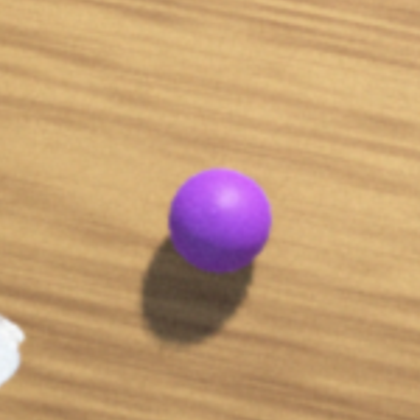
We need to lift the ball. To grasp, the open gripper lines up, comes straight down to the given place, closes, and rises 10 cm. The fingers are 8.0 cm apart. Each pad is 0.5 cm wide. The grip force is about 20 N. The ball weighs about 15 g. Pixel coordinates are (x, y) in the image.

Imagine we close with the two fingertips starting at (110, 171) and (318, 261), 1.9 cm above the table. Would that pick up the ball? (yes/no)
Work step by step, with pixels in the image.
Way in: clear.
The fingers overlap it by 1.7 cm from their tips.
Width at the pads: 3.4 cm
Once gripped, the pads press on it about 10° from head-on.
Weight: about 15 g
Center of mass: (219, 220), 0.0 cm horizontally from the middle of where it's gripped
The pads can hold that.
Answer: yes
